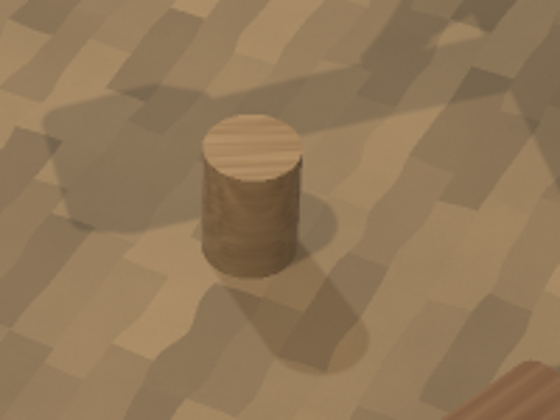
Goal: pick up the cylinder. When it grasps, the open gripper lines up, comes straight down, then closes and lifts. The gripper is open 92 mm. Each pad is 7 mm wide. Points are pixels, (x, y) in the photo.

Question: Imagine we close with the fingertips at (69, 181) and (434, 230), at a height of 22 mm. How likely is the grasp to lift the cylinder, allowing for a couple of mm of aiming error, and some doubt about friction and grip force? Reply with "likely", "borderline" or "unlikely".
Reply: borderline
